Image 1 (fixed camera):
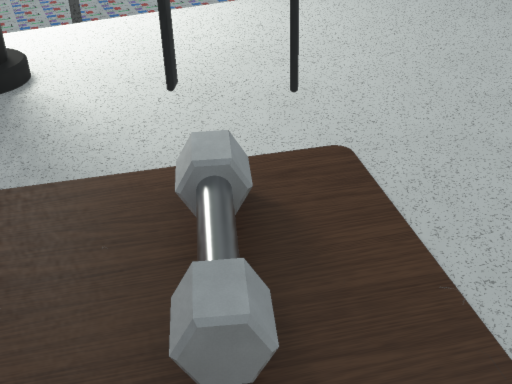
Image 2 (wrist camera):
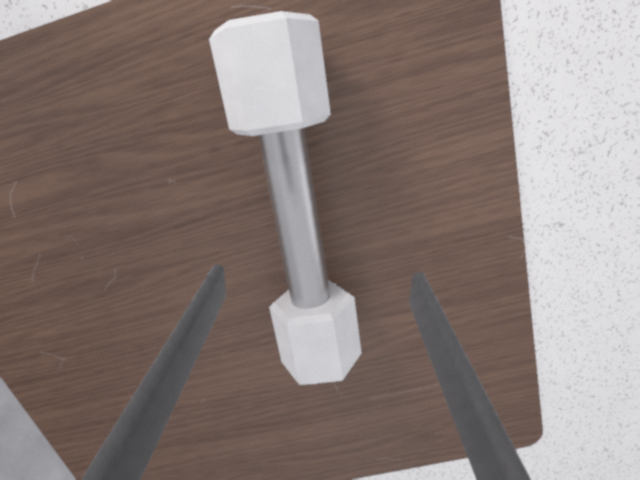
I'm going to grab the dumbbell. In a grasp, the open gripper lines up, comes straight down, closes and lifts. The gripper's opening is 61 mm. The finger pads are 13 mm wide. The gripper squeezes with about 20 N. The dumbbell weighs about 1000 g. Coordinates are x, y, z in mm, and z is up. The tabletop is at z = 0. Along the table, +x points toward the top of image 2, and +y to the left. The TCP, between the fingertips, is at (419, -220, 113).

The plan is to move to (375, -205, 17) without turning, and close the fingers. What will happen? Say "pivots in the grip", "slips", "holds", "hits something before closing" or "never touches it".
pivots in the grip
